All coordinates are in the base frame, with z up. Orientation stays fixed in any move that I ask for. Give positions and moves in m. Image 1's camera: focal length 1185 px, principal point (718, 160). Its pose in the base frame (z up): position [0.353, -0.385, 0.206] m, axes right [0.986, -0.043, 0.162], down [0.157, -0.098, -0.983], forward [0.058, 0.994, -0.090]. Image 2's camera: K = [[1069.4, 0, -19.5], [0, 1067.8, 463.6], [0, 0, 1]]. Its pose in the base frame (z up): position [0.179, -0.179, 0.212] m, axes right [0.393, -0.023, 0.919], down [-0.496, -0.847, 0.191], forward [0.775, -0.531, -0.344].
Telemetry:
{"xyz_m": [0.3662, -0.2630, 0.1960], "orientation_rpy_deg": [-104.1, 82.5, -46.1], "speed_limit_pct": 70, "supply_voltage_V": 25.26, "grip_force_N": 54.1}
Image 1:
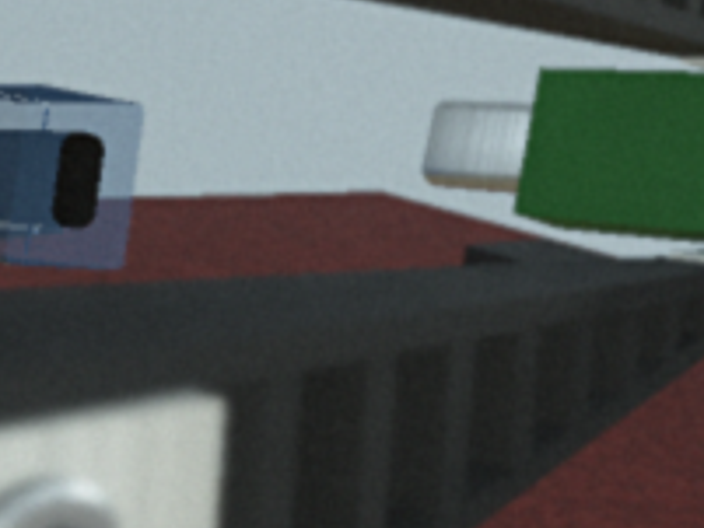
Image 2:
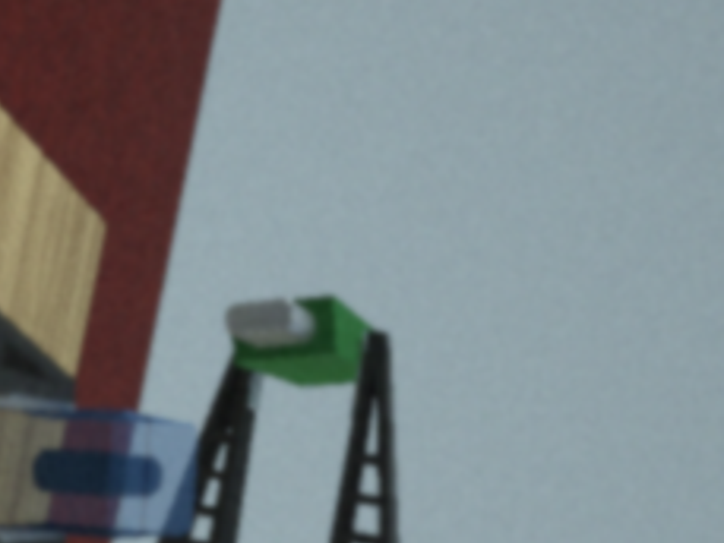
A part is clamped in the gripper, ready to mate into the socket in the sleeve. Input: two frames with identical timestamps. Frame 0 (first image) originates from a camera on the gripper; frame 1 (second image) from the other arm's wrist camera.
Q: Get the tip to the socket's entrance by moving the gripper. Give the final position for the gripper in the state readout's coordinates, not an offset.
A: [0.3294, -0.2709, 0.1867]
